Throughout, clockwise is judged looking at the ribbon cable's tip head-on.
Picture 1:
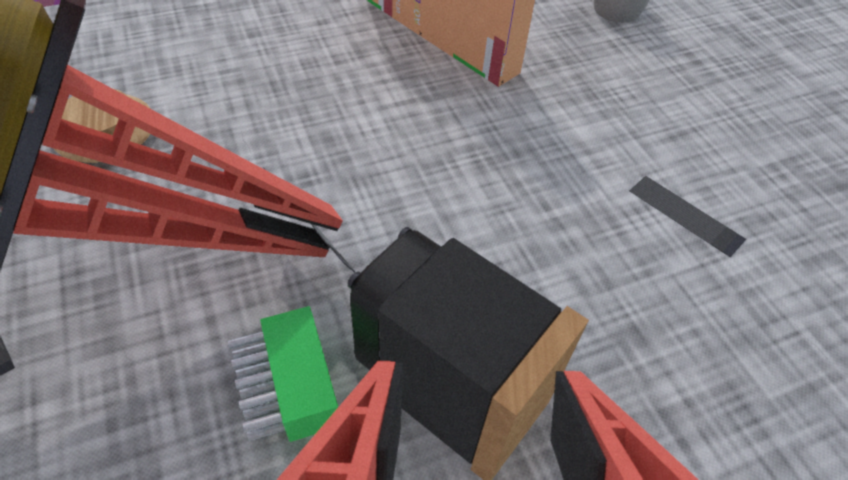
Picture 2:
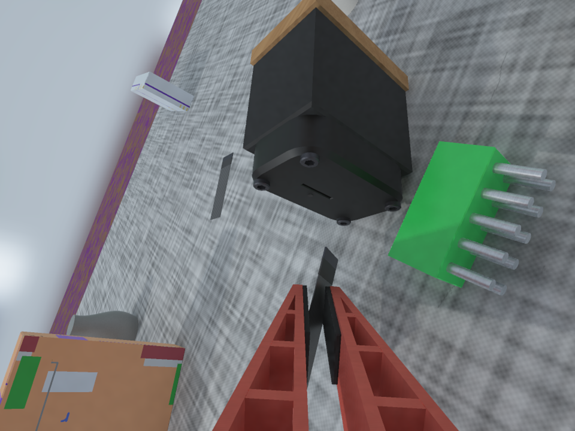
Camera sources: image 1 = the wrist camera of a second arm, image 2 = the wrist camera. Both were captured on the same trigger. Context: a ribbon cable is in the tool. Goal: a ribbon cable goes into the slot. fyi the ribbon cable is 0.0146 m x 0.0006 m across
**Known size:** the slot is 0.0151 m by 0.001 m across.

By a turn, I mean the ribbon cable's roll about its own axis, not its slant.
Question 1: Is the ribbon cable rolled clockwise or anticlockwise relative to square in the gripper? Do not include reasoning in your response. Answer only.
Clockwise
